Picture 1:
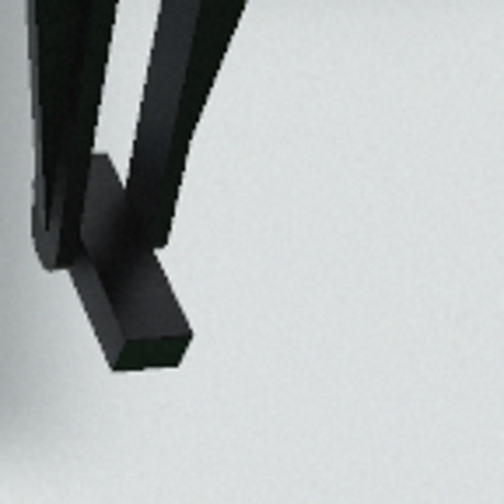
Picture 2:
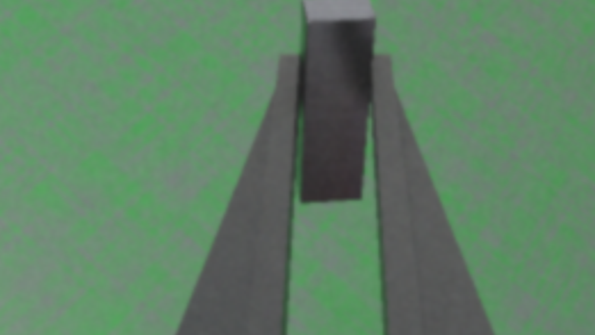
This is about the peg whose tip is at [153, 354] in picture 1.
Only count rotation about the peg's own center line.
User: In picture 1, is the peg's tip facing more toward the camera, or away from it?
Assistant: Toward
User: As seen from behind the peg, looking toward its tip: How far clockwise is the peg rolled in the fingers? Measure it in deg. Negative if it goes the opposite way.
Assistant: -8.6
